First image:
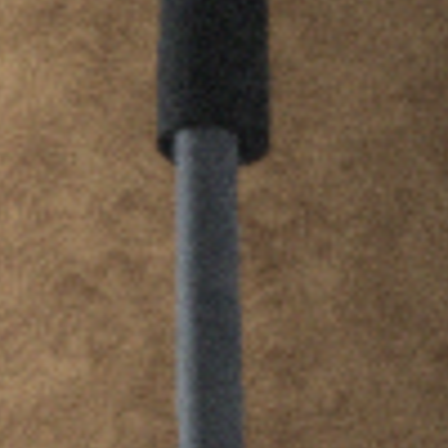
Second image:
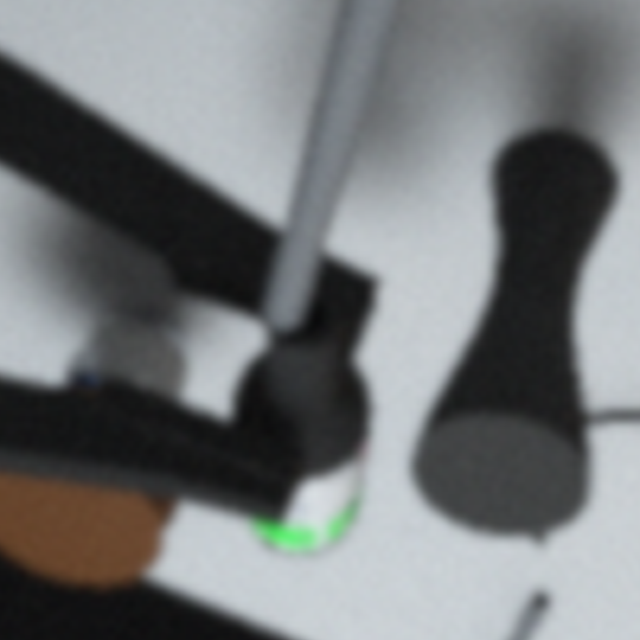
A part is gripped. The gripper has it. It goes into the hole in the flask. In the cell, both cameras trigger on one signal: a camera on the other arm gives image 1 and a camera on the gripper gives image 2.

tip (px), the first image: [205, 138]
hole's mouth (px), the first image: [213, 146]
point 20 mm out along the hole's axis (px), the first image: [214, 335]
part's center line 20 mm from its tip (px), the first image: [209, 336]
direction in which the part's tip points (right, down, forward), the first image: [-0.02, -0.94, 0.35]
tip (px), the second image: [283, 309]
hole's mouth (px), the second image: [302, 312]
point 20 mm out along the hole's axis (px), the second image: [303, 262]
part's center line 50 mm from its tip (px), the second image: [322, 176]
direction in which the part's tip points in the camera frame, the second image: [-0.19, 0.40, 0.90]
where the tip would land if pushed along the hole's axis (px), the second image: [283, 310]
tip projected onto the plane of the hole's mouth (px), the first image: [205, 134]

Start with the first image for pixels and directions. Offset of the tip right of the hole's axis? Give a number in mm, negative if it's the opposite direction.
-0.8

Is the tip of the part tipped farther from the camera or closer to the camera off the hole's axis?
closer

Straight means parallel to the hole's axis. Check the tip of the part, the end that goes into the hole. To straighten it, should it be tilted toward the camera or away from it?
Away from it

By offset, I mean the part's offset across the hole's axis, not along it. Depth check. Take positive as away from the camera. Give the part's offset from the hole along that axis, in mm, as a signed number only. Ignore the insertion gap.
-2.9

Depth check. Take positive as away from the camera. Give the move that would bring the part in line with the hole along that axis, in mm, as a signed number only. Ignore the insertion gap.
+2.9

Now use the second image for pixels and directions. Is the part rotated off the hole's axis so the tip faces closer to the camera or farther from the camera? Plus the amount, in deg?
farther, 2 degrees

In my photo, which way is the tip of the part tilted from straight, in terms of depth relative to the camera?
Away from the camera

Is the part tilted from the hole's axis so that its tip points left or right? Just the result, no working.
left

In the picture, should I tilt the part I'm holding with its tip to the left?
No
